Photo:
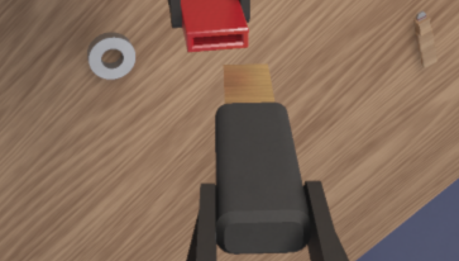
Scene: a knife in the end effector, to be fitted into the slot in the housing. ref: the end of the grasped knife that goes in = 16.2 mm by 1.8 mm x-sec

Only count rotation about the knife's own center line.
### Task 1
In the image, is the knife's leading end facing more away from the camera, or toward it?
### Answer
away
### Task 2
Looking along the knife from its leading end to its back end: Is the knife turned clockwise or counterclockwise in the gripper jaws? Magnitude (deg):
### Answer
0.0°
